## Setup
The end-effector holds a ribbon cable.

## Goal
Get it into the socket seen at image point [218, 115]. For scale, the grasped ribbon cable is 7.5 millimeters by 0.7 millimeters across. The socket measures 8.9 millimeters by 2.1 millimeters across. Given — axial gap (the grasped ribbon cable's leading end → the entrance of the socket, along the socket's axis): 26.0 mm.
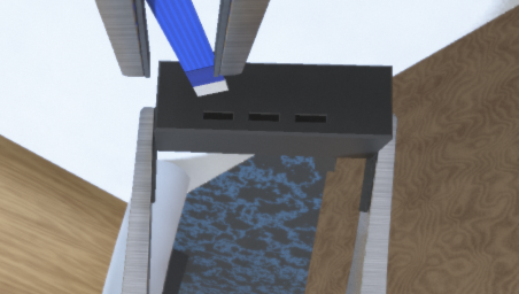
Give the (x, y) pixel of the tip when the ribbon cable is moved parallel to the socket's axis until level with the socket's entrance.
(206, 138)
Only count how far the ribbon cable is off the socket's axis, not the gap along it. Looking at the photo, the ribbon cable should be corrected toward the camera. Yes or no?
No
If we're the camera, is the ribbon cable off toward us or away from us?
toward us
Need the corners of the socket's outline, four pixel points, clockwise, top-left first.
(203, 111), (233, 112), (233, 119), (203, 118)
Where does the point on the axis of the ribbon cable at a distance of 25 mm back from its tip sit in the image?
(178, 20)
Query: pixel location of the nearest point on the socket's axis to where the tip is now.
(227, 63)
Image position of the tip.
(213, 91)
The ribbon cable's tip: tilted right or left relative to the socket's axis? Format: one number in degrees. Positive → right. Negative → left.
20
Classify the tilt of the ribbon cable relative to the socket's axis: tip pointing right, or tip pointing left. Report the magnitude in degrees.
right, 20 degrees
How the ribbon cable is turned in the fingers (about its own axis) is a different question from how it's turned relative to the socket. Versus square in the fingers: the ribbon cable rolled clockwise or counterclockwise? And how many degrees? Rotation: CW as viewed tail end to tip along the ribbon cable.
0 degrees
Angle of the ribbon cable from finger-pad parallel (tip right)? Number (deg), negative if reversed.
20
